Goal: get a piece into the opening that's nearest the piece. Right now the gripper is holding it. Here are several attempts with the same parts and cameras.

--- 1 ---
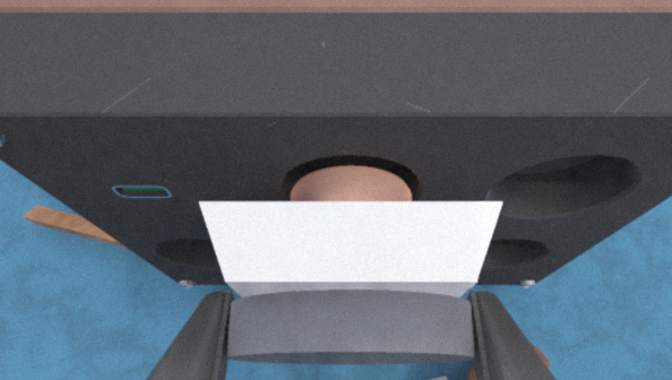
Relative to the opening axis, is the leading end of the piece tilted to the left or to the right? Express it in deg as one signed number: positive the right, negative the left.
0.0

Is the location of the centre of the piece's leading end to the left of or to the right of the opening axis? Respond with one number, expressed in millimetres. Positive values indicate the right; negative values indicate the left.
0.0

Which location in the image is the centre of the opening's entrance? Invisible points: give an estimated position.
(350, 191)

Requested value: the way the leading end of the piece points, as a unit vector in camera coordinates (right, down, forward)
[0.00, -0.96, 0.30]

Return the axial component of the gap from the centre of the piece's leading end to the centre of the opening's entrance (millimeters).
0.6 mm

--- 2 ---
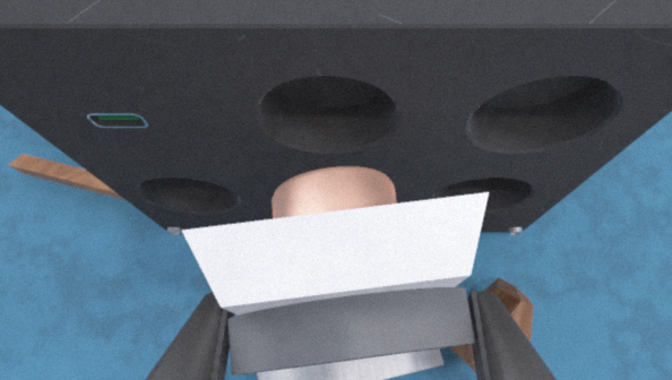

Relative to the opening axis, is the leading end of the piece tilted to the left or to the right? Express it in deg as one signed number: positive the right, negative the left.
-7.5

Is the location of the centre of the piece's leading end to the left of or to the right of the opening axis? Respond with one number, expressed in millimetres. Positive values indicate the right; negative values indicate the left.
1.2

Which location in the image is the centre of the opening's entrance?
(328, 120)

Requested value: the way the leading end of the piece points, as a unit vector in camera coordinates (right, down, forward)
[-0.13, -0.97, 0.22]

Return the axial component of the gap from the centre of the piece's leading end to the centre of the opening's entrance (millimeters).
17.9 mm

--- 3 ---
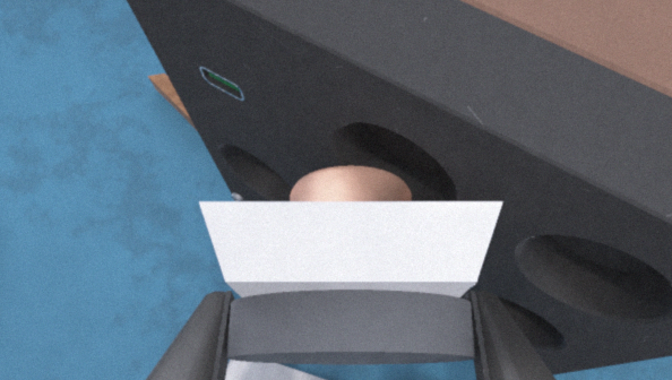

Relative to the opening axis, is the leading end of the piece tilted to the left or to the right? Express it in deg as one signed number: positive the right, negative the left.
-30.6

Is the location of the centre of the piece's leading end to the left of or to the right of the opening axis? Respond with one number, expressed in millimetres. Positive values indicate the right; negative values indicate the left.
-6.4

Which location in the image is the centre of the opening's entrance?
(392, 175)

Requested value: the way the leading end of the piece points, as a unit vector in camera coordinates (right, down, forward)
[0.00, -0.96, 0.30]

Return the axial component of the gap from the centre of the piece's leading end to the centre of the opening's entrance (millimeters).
9.0 mm
